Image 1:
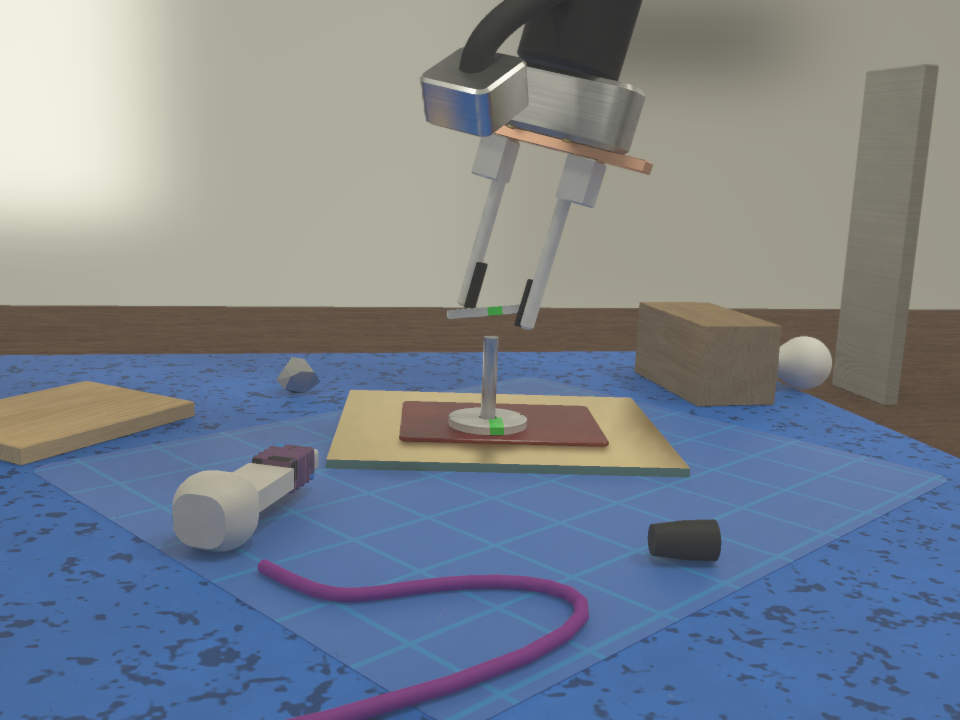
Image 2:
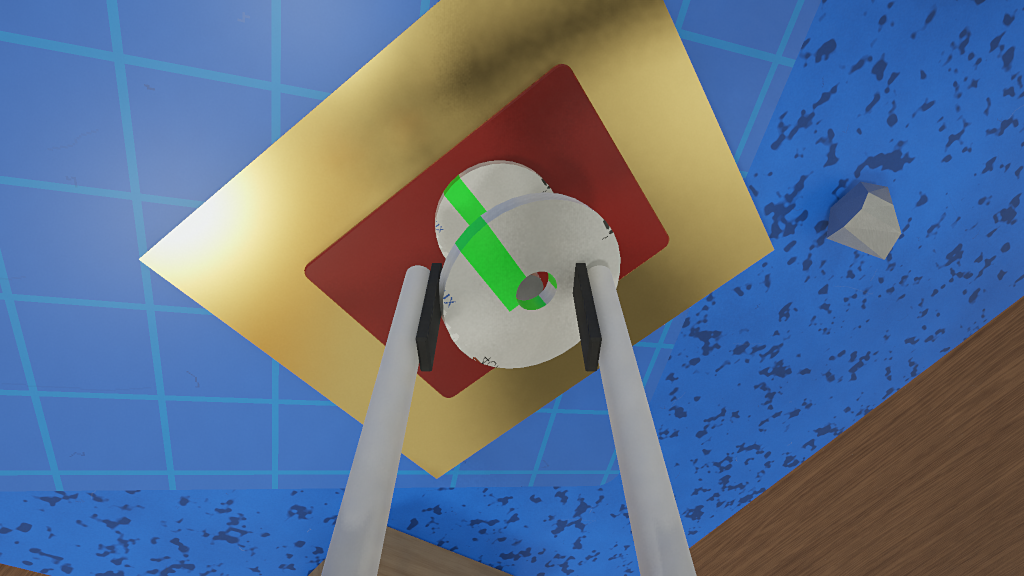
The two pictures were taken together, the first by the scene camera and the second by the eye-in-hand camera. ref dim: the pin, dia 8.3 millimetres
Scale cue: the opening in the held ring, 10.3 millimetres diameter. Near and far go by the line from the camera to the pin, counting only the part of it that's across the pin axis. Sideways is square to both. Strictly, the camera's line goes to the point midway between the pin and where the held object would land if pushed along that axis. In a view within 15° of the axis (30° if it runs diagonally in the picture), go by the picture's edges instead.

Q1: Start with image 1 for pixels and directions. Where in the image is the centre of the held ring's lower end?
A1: (488, 315)
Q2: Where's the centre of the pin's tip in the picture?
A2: (491, 337)
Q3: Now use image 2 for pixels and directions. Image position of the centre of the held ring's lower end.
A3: (528, 281)
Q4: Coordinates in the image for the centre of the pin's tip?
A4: (528, 288)
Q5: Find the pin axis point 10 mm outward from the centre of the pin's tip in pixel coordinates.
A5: (537, 307)
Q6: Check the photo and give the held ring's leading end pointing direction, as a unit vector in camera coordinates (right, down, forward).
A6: [-0.37, -0.49, 0.79]
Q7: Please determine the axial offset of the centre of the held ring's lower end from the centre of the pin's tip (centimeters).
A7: 1.36 cm
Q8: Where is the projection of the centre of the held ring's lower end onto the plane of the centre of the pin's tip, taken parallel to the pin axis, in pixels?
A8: (517, 257)
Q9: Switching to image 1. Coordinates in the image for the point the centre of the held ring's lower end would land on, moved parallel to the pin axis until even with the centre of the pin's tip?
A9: (486, 340)
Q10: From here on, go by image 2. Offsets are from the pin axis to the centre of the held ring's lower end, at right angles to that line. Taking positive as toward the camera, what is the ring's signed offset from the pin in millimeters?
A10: +10.1 mm
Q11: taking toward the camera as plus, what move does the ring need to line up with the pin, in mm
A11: -10.1 mm
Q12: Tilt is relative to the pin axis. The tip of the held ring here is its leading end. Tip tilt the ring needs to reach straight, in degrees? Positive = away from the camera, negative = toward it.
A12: +7°
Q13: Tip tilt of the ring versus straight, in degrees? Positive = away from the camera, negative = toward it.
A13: -7°
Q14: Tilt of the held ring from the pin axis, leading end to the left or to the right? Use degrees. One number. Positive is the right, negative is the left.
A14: -9
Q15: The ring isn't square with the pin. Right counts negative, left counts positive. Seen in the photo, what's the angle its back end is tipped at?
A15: -9°
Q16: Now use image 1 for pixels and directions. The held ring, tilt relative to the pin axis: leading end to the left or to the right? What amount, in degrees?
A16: right, 7°
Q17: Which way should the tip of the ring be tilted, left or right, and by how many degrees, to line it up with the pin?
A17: Left, 7 degrees
